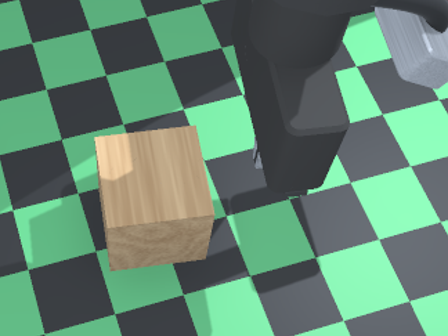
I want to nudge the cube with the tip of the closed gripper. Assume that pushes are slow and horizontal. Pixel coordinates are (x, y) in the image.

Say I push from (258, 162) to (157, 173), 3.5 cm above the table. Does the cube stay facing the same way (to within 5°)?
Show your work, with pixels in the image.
In the image, it goes mostly left.
The center of mass is at (151, 200).
The push's line passes above the center of mass.
Pushing left, above the center of mass, turns it counterclockwise.
Answer: No.
